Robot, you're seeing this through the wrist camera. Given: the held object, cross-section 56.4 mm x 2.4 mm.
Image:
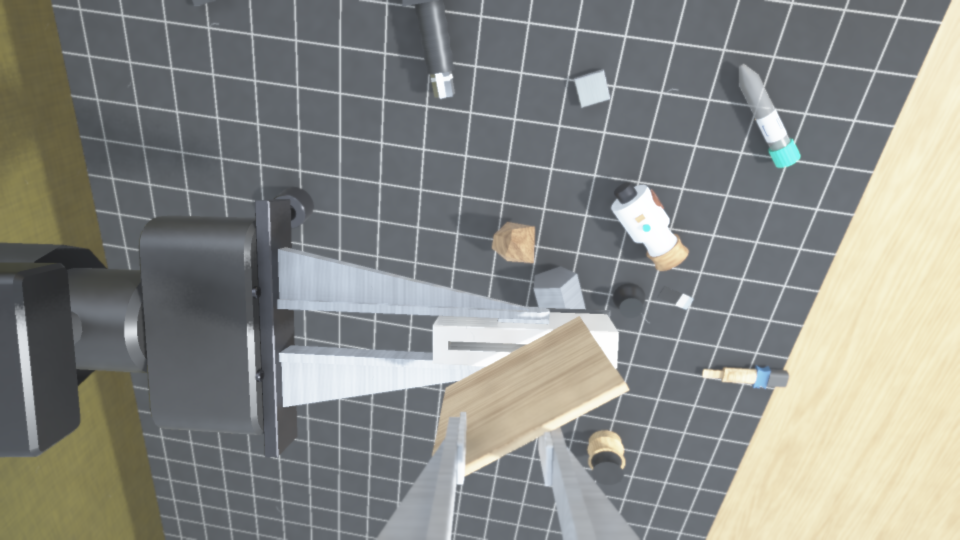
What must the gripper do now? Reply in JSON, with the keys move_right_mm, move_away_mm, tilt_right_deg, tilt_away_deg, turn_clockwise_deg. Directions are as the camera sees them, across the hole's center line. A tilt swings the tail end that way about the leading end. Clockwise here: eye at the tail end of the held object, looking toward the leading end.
{"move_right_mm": 3.9, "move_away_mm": -1.5, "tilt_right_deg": -3, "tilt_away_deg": 0, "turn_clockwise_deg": 31}
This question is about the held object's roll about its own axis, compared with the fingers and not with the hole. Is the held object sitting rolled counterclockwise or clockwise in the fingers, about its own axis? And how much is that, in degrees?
counterclockwise, 31°
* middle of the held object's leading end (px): (513, 354)
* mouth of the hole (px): (524, 348)
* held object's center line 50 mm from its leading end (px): (521, 406)
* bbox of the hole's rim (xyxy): [448, 341, 601, 356]
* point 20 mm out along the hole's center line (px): (524, 365)
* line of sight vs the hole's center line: 16°
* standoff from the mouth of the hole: 0.34 cm
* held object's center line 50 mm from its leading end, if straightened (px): (510, 406)
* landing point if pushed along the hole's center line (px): (513, 352)
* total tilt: 3°
